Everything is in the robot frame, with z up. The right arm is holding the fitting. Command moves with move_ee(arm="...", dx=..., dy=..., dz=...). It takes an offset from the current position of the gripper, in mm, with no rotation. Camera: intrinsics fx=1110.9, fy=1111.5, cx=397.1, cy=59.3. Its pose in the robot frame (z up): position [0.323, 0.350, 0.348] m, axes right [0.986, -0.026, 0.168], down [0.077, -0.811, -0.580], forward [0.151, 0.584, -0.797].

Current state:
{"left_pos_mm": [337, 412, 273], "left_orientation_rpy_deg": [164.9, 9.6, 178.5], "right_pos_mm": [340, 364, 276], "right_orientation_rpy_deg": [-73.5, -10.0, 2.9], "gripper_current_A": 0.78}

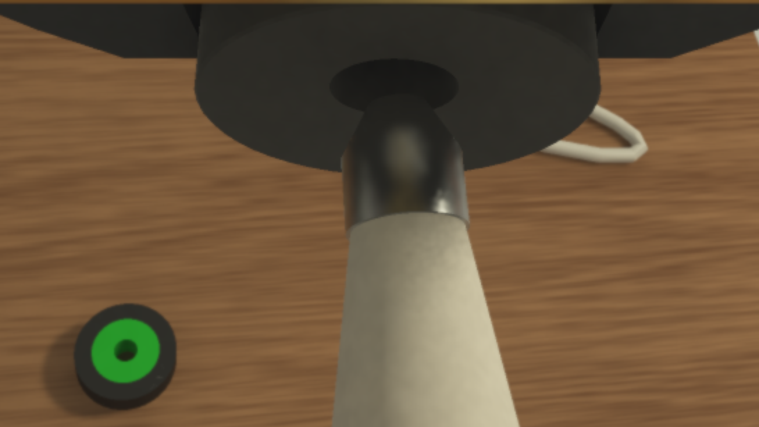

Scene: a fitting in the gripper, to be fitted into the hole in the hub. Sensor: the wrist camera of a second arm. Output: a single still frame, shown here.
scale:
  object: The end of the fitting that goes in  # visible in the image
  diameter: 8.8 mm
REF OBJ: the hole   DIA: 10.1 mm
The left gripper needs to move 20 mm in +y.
move_ee(arm="left", dx=0, dy=20, dz=0)

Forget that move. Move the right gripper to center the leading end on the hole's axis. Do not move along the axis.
move_ee(arm="right", dx=0, dy=0, dz=-3)
